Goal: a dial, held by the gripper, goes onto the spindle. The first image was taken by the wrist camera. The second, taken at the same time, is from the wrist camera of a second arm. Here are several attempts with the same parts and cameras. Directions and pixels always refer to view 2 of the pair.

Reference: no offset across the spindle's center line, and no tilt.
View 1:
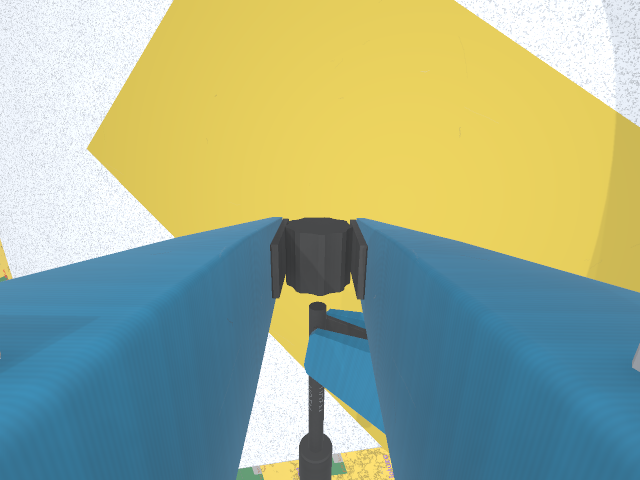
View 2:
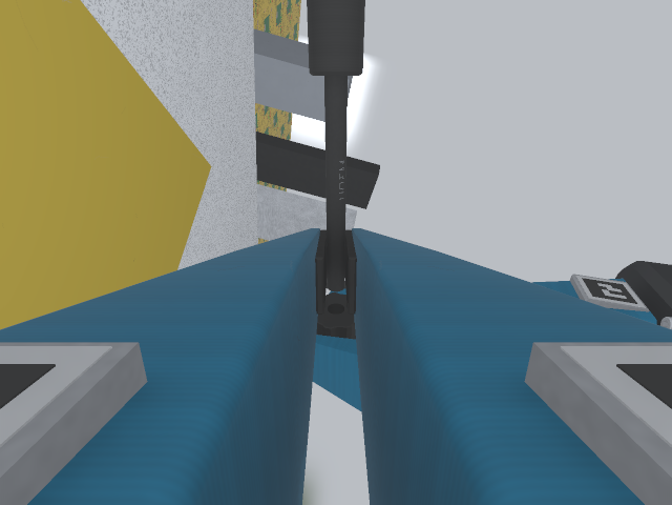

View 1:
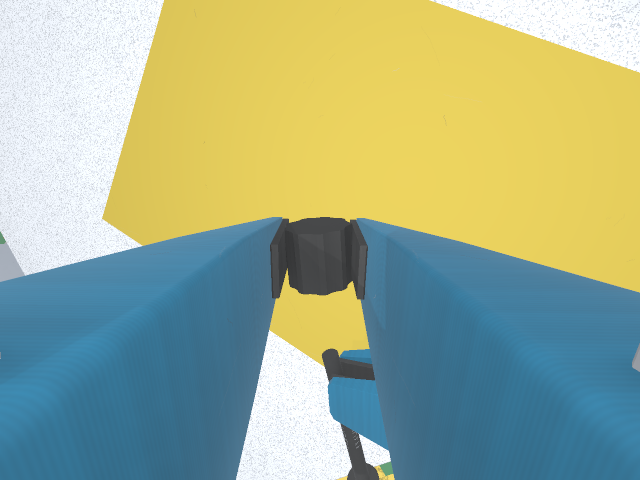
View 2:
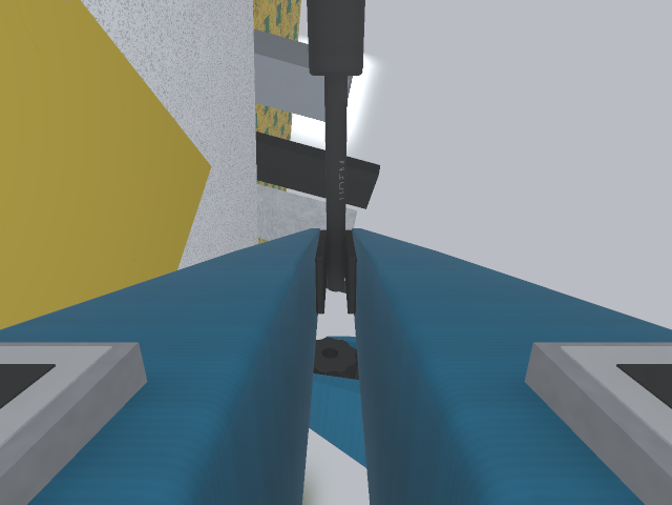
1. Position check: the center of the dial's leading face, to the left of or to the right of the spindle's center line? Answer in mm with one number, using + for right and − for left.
-2.3
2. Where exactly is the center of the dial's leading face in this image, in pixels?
(330, 353)
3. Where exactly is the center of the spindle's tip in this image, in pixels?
(335, 286)
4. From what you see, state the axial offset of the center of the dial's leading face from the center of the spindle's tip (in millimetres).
29.0

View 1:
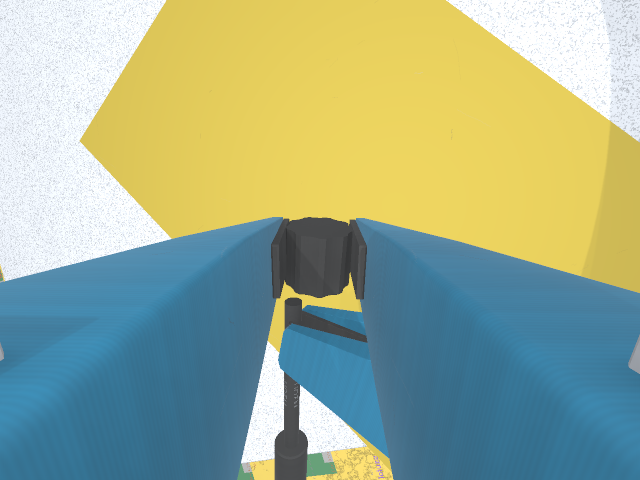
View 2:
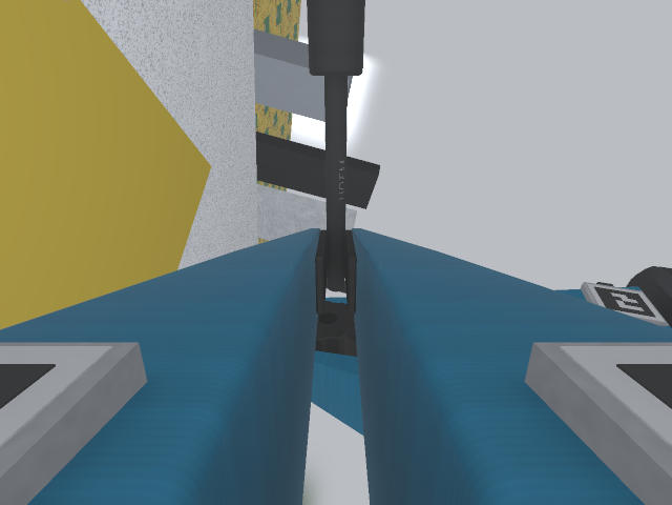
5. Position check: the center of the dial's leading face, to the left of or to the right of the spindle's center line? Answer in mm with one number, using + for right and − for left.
-3.0
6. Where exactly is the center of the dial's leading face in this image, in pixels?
(327, 318)
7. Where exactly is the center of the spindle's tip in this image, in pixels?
(335, 286)
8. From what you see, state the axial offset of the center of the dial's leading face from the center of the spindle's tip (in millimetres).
8.1
